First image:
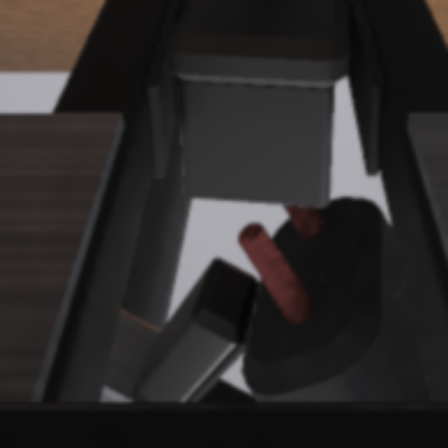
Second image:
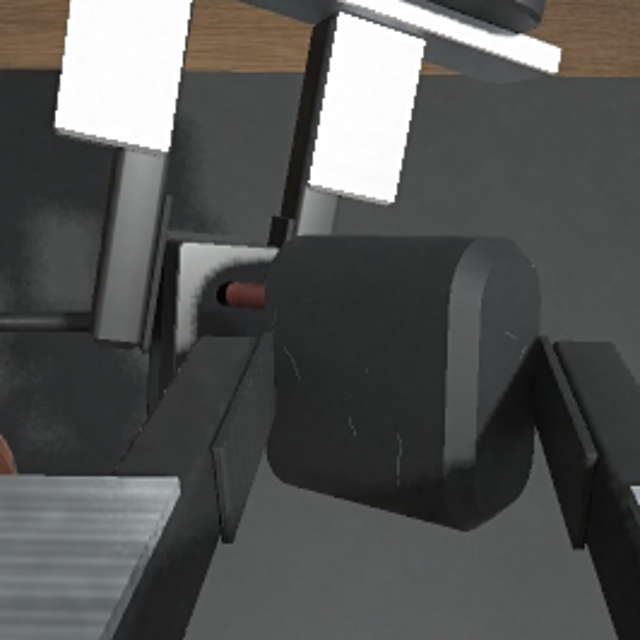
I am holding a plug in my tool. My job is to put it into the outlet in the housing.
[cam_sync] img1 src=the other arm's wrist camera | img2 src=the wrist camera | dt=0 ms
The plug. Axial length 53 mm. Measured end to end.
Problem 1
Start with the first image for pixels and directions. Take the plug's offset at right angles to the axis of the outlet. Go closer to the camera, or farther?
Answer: Farther.

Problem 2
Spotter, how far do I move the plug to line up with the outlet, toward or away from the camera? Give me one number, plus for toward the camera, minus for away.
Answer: -1.0 mm

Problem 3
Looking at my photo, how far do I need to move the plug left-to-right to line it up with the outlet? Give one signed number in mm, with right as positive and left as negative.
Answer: +1.6 mm

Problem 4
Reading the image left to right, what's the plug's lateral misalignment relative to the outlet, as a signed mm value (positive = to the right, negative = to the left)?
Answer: -1.6 mm

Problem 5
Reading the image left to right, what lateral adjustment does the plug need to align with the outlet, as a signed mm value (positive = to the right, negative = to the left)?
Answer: +1.6 mm

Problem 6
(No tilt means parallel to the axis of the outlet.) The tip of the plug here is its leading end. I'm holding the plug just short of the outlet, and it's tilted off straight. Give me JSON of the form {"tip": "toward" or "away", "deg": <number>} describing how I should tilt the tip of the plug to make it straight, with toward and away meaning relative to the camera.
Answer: {"tip": "toward", "deg": 6}

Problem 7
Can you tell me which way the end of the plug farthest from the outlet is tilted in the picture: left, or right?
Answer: Right
